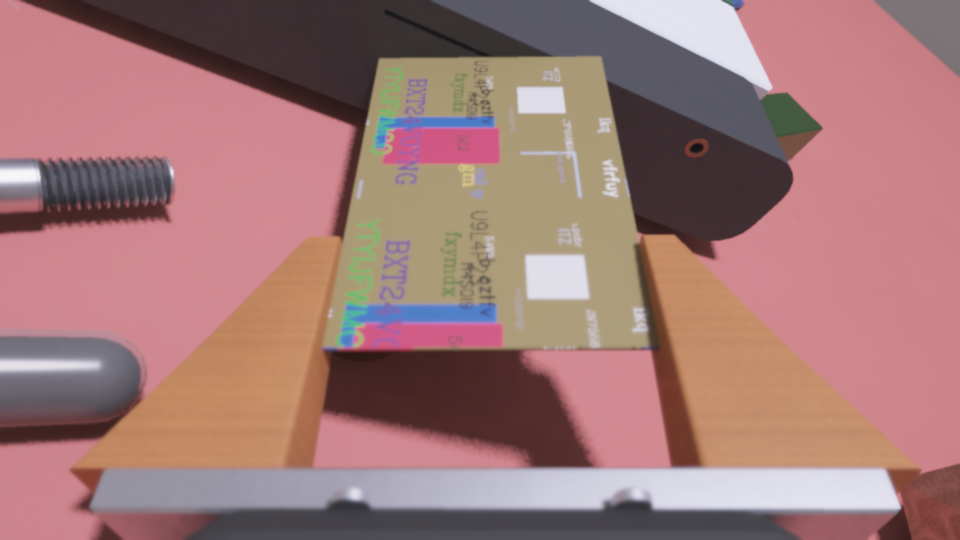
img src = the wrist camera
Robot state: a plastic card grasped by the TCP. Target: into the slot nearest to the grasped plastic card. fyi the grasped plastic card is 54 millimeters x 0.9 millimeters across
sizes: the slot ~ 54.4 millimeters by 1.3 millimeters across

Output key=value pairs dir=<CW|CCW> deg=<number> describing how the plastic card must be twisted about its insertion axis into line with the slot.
dir=CW deg=26

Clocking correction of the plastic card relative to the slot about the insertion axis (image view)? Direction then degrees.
CW 26 deg
